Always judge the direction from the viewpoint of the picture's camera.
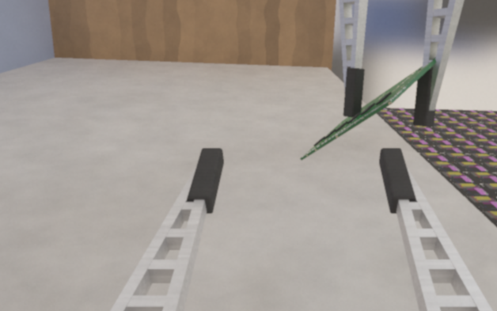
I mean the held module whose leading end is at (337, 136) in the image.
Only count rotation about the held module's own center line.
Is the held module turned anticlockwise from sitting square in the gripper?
yes
